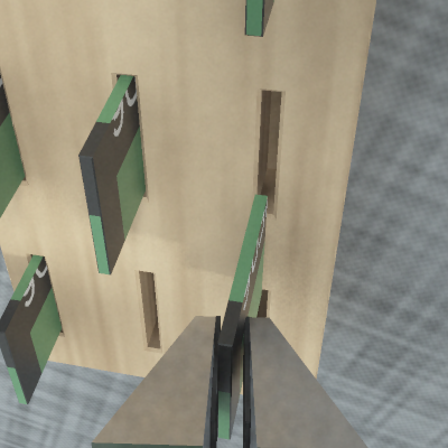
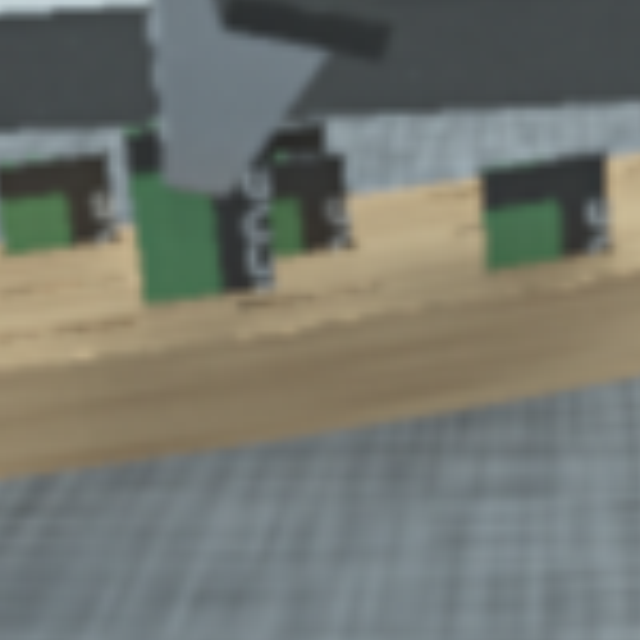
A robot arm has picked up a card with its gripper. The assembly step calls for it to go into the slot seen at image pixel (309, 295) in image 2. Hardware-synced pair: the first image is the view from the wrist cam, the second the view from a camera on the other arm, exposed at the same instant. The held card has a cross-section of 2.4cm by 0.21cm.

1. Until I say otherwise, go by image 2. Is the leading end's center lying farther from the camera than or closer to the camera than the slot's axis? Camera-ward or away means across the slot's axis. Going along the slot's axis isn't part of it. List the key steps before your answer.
Image 2: leading end at (209, 296), slot at (309, 295)
Image 1: leading end at (258, 246), slot at (267, 159)
Let g be the gap along the axis, d the offset away from image 2's camera, and s the offset to the right in image 2
s ≈ -17.7 mm
In image 2 it looks 1.6 mm out along the axis: 0.93 g + 0.37 d + 0.01 s = 1.6
In image 1 it looks 2.3 mm across the axis (right is positive): -1.0 d - 0.07 s = 2.3
Solving: g = 2.3 mm, d = -1.1 mm
Answer: closer
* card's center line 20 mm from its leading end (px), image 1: (238, 333)
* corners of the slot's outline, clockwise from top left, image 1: (261, 92), (281, 94), (272, 216), (255, 214)
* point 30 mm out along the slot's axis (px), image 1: (232, 297)
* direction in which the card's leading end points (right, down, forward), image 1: [0.21, -0.70, 0.69]
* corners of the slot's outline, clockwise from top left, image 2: (240, 302), (376, 282), (379, 288), (242, 308)
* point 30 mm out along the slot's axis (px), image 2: (292, 134)
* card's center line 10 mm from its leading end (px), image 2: (203, 243)
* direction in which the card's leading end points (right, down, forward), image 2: [0.05, 0.98, 0.21]
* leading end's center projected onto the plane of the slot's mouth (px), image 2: (211, 308)
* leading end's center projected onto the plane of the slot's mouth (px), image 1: (260, 237)
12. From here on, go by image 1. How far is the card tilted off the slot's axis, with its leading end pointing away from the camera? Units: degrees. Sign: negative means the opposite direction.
1
